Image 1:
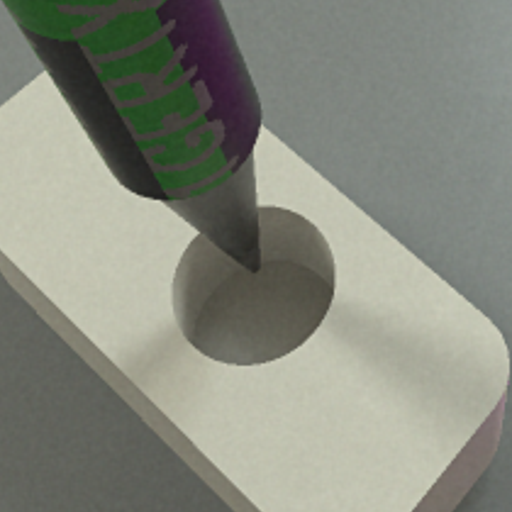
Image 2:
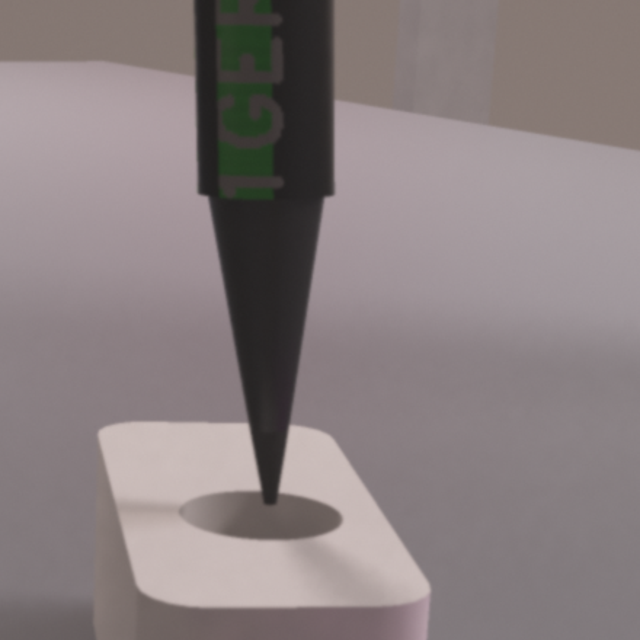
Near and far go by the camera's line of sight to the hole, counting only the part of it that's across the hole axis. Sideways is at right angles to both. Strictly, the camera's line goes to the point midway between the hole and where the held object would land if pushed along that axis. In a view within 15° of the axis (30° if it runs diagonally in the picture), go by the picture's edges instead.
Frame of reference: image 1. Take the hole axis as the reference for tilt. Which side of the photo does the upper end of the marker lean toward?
The left.
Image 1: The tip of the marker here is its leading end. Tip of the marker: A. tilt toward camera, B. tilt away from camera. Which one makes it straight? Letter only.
B
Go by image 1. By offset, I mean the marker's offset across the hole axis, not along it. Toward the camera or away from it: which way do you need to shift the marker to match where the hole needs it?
Toward
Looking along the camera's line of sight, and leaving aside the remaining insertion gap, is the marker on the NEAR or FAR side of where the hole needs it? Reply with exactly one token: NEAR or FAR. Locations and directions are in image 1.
FAR
